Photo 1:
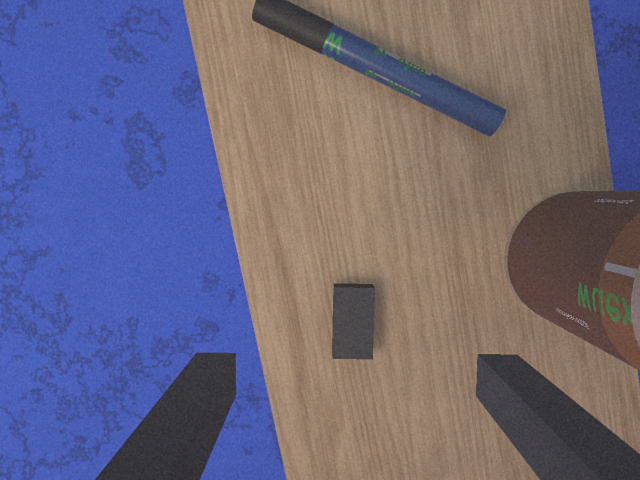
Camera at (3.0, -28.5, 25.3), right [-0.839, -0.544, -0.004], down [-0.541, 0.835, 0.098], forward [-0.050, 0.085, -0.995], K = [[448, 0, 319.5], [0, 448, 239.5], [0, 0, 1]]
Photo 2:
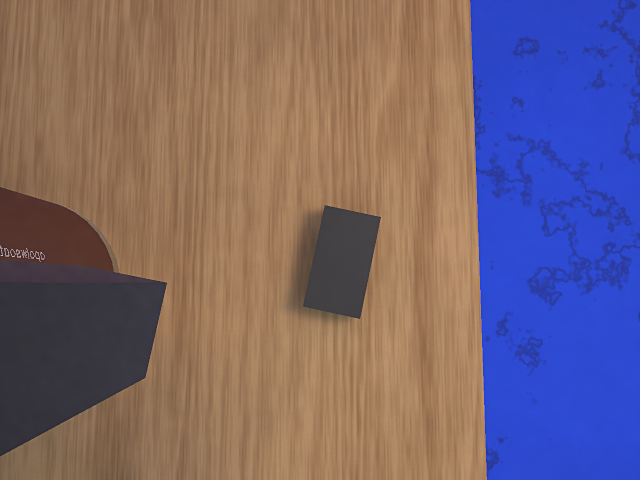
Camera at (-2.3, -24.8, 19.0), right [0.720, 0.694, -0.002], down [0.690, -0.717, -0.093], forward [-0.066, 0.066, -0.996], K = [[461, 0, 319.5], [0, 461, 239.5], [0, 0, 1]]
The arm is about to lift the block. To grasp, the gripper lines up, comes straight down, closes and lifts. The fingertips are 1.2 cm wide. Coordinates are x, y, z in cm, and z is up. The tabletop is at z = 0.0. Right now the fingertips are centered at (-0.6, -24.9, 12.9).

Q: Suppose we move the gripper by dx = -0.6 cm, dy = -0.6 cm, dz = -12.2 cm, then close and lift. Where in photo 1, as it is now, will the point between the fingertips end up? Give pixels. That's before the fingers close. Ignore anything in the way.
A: (354, 283)

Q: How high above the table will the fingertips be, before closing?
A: 0.6 cm

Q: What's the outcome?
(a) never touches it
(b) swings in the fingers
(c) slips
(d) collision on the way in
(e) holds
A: e

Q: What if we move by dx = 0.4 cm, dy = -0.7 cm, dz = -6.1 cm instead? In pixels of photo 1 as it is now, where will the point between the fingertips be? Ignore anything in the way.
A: (346, 296)

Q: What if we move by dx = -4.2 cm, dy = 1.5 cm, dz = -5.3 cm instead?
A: (412, 405)
